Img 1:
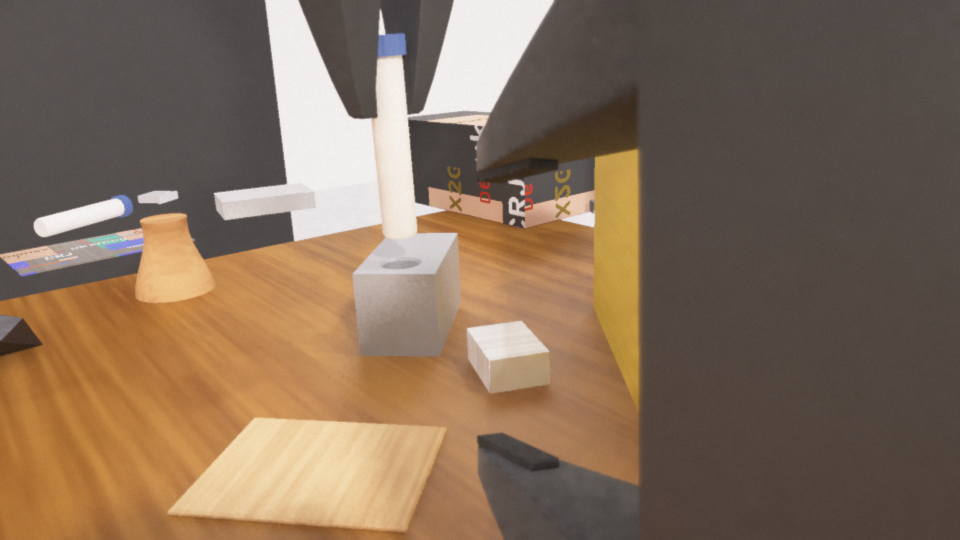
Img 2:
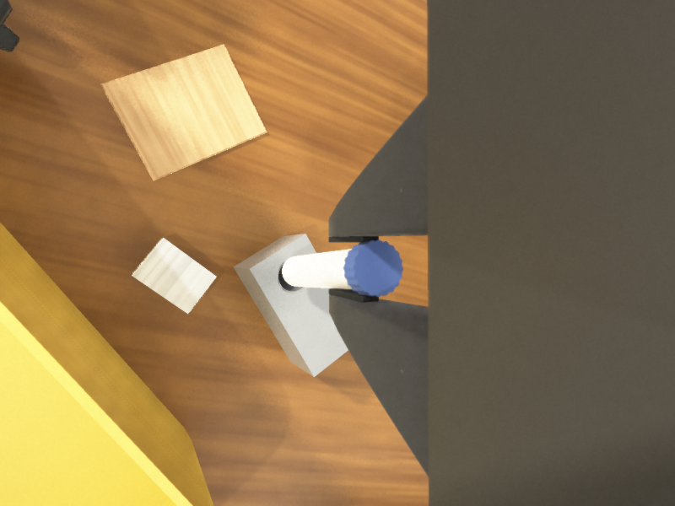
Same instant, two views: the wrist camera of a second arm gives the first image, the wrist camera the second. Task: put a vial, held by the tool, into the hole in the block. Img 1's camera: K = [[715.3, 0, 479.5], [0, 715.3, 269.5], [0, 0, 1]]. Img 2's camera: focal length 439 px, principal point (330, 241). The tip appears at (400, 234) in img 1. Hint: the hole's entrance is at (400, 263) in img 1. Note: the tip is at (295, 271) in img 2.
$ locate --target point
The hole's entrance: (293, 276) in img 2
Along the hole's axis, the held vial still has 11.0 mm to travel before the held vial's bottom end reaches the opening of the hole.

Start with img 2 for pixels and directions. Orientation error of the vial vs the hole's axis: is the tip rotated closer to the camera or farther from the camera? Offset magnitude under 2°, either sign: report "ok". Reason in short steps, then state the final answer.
Tip at (295, 271)
50 mm back along its center line: (355, 269)
If it were straight, that would be at (358, 277)
The difference has a component of 3.6 px closer to the camera
At about 3.2 px/mm, that's 3.6 / 3.2 = 1.1 mm
Its back end leans asin(1.1 / 50) = 1° that way, so its tip points farther from the camera
Final answer: ok
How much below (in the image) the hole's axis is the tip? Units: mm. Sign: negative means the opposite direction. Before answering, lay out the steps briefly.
Tip at (295, 271), hole at (293, 276)
Gap along the axis ≈ 11.0 mm
Pushed straight in, it lands at (286, 270)
Its miss has a component of 4.8 px up in the image
Scale that way ≈ 2.48 px/mm
Offset = 4.8 / 2.48 = 1.9 mm
Final answer: -1.9
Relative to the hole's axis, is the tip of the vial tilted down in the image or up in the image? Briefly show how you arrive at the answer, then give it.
Tip at (295, 271)
50 mm back along its center line: (355, 269)
If it were straight, that would be at (358, 277)
The difference has a component of 7.9 px up in the image
At about 3.63 px/mm, that's 7.9 / 3.63 = 2.2 mm
Its back end leans asin(2.2 / 50) = 3° that way, so its tip points down in the image
Final answer: Down
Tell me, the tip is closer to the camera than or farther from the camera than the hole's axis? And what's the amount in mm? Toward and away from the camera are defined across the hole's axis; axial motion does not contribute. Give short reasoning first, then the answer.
Img 2: tip at (295, 271), hole at (293, 276)
Img 1: tip at (400, 234), hole at (400, 263)
Let g be the gap along the axis, d the offset away from img 2's camera, and s the offset downward in img 2
s ≈ -1.9 mm
In img 2 it looks 0.4 mm out along the axis: 0.34 g + 0.94 d + 0.01 s = 0.4
In img 1 it looks 9.4 mm out along the axis: 0.96 g + 0.22 d + 0.17 s = 9.4
Solving: g = 10.9 mm, d = -3.5 mm
Final answer: Closer, 3.5 mm
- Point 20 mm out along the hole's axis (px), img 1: (396, 205)
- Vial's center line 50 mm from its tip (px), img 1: (385, 79)
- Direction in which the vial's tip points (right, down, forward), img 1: [0.05, 0.94, 0.34]
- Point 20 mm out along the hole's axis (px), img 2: (312, 278)
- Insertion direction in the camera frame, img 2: [-0.42, 0.03, 0.91]
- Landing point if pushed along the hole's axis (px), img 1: (402, 266)
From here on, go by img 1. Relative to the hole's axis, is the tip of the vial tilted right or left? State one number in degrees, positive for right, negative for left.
+1
